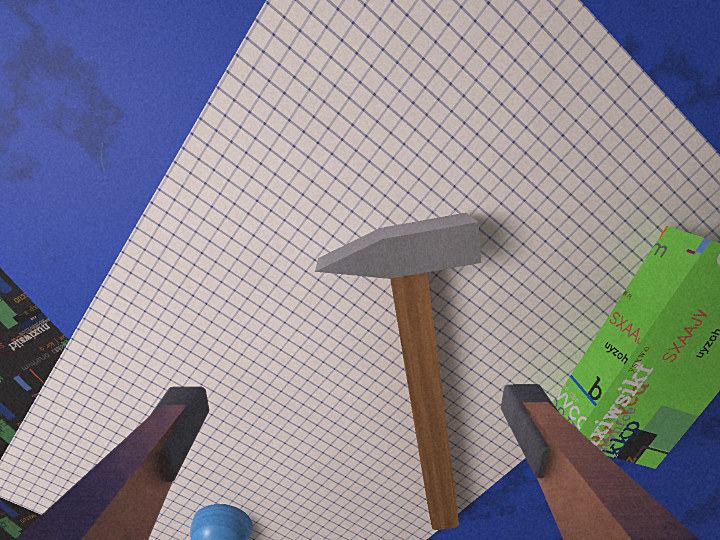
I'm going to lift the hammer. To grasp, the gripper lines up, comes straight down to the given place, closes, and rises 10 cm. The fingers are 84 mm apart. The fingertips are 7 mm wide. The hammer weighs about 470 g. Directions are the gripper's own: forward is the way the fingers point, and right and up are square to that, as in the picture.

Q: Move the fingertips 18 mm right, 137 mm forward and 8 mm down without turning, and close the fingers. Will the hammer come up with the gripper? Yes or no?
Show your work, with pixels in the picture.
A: Open fingertips: (316, 262) and (449, 262)
Their height above the table: 14 mm
Way in: a finger hits the hammer at (470, 262).
Answer: No

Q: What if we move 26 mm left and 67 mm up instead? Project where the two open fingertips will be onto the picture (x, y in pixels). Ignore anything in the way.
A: (47, 153) and (426, 154)

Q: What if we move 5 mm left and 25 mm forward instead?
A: (221, 350) and (462, 348)

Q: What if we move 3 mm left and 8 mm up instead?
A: (191, 375) and (493, 373)

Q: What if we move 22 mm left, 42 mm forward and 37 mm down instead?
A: (205, 402) and (403, 401)
